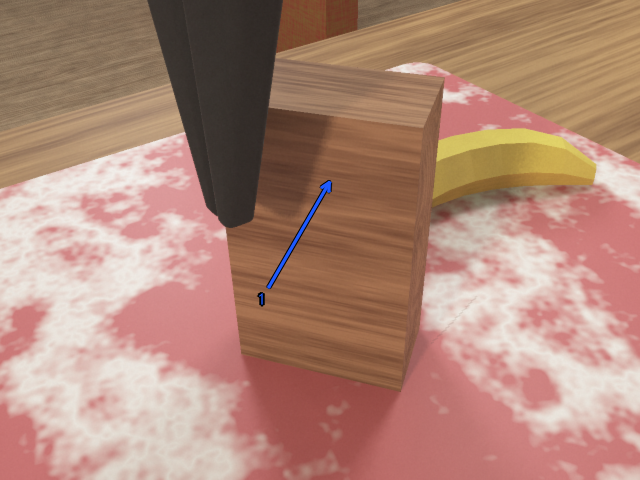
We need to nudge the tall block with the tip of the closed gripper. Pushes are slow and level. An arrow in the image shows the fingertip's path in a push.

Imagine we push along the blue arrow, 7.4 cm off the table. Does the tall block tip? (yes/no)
yes
